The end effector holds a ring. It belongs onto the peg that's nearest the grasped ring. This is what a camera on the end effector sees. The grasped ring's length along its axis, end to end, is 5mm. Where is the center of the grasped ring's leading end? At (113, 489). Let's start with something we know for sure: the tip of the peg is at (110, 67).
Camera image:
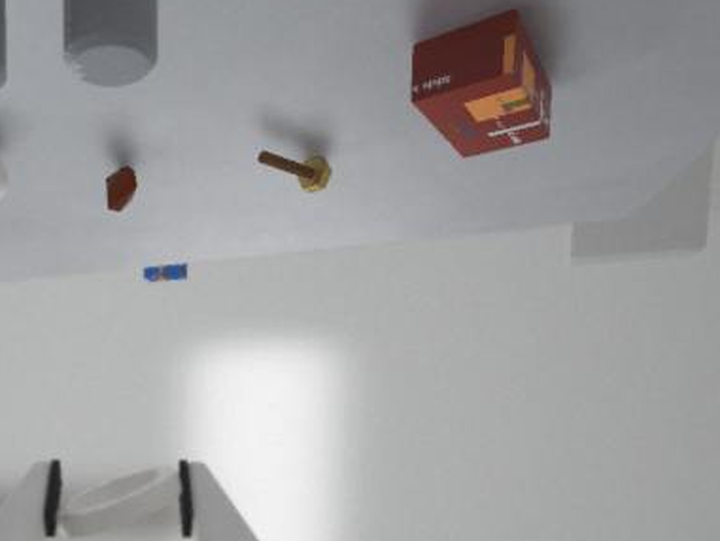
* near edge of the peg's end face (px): (110, 45)
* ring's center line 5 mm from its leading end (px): (121, 509)
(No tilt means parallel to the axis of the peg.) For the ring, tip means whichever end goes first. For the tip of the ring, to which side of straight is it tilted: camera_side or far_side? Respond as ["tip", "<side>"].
["tip", "camera_side"]
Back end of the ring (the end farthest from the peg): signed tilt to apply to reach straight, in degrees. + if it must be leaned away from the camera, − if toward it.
-4°
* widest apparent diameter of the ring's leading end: 130 px
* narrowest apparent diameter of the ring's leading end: 24 px
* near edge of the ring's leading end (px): (115, 502)
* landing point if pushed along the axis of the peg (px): (113, 78)
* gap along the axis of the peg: 90.1 mm
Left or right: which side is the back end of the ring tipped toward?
Right
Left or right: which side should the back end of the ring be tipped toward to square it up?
Left
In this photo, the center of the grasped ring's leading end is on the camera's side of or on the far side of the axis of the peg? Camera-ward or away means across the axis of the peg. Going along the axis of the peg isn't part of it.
far side
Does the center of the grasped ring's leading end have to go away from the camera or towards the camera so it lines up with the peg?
towards
